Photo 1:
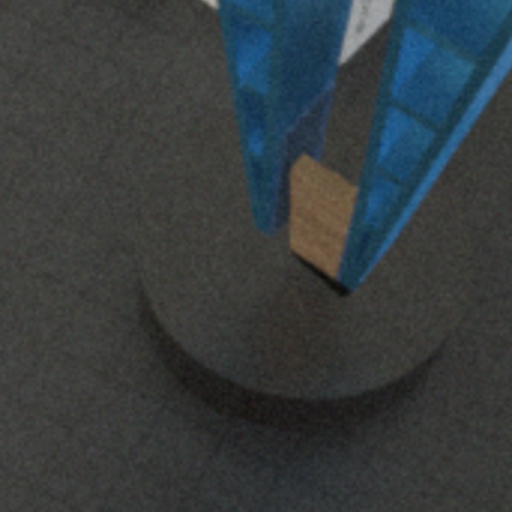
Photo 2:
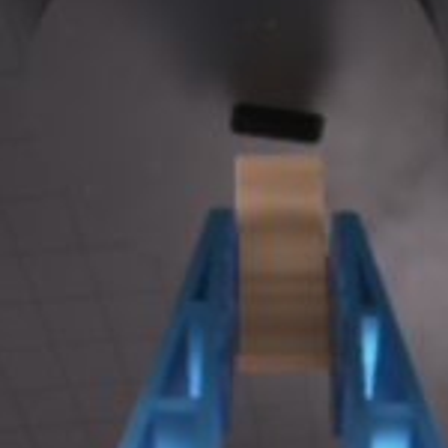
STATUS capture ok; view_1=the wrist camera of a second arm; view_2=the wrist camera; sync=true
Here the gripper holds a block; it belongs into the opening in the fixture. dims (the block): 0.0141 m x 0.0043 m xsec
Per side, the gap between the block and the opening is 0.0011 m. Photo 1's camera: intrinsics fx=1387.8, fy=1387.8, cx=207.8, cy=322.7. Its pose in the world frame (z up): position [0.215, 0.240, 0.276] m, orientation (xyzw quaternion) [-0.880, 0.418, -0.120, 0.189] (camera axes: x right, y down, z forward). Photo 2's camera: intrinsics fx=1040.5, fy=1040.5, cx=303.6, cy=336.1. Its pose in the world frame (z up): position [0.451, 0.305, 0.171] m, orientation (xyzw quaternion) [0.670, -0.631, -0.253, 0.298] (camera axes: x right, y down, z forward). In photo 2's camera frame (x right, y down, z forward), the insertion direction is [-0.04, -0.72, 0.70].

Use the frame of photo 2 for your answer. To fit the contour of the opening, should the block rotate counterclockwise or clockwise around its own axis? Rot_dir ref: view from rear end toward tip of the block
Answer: clockwise
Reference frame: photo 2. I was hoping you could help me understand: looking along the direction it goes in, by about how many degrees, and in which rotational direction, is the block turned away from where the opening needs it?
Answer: 8.3° counterclockwise
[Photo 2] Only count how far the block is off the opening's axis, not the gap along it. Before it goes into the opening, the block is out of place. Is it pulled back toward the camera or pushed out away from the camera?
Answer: Pushed out
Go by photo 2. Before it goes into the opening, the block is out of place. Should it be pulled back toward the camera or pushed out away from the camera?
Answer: Pulled back
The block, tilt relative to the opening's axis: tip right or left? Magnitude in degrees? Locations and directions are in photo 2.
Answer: 0.3° right
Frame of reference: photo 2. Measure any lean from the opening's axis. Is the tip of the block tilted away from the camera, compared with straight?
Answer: No
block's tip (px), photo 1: (323, 258)
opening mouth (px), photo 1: (325, 265)
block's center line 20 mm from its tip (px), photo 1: (325, 223)
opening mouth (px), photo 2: (277, 124)
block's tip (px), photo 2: (278, 163)
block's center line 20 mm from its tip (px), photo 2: (281, 256)
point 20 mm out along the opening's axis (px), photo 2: (279, 195)
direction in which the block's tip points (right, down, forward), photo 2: [-0.03, -0.84, 0.55]
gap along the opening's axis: 7.5 mm
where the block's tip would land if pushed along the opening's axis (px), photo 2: (278, 137)
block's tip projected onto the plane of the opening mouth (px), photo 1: (318, 275)
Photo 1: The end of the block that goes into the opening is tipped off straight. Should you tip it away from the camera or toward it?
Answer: toward
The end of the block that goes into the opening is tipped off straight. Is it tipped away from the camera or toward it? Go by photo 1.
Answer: away
